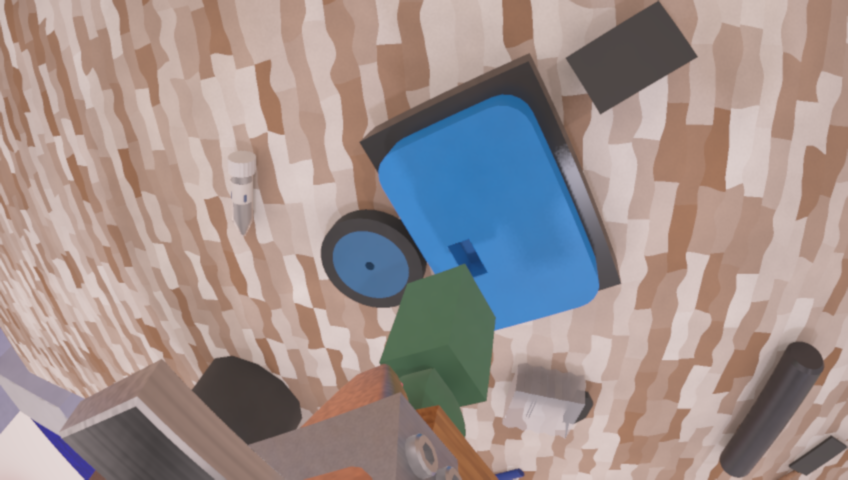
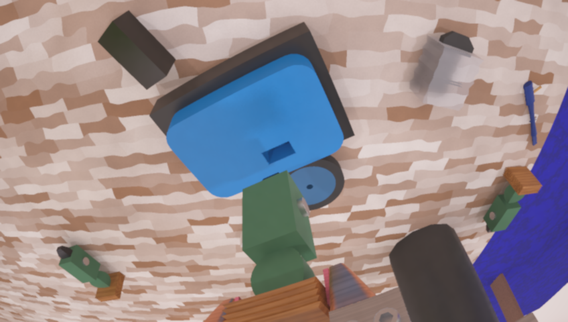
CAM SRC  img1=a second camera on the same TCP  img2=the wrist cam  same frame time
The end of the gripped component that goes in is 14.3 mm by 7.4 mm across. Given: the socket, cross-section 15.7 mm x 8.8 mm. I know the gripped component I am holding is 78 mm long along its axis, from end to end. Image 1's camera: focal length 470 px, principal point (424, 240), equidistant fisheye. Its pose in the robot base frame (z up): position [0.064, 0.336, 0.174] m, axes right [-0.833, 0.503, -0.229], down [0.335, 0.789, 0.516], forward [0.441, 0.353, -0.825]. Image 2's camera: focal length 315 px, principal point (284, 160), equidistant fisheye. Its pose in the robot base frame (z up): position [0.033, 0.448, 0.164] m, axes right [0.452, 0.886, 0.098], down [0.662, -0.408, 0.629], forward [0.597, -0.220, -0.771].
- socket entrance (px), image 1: (467, 260)
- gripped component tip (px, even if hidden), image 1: (456, 279)
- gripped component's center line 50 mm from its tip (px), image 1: (430, 396)
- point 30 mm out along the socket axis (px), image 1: (452, 312)
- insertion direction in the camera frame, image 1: [0.23, -0.52, 0.83]
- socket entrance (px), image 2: (278, 153)
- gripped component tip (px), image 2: (272, 178)
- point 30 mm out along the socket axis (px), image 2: (284, 193)
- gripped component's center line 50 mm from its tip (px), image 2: (281, 264)
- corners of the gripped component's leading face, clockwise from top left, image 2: (263, 178), (278, 172), (281, 177), (267, 184)
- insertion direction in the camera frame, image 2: [-0.10, -0.63, 0.77]
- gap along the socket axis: 18 mm
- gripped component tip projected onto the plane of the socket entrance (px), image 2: (270, 154)
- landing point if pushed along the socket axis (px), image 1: (465, 249)
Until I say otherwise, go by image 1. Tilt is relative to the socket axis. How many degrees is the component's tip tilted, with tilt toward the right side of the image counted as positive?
-2°
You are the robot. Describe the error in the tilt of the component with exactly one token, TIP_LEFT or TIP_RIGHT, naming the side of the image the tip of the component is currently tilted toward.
TIP_LEFT
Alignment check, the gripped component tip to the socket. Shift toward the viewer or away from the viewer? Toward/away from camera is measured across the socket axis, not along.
away
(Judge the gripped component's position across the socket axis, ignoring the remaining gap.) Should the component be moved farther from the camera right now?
Yes
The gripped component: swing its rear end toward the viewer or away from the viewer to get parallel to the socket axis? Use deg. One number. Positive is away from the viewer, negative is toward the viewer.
1
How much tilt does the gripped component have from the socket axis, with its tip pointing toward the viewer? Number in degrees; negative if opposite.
-1
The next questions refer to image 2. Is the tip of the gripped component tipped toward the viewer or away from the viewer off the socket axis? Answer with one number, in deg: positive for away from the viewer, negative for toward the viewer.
3
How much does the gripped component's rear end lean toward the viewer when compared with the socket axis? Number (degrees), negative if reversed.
3
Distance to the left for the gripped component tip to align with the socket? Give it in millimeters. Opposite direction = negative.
-5
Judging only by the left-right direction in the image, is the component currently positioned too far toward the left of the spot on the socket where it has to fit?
Yes
